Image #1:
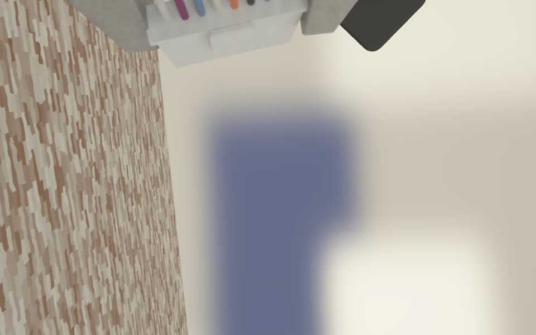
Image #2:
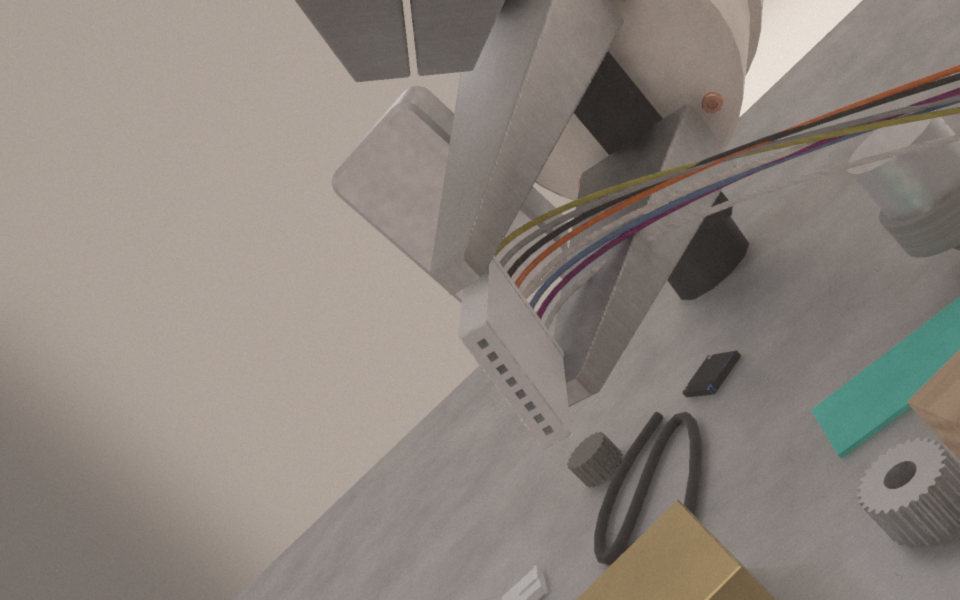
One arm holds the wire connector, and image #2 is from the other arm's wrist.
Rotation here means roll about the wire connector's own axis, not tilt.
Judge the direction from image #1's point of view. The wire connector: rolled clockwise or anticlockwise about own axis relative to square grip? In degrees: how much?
7 degrees anticlockwise
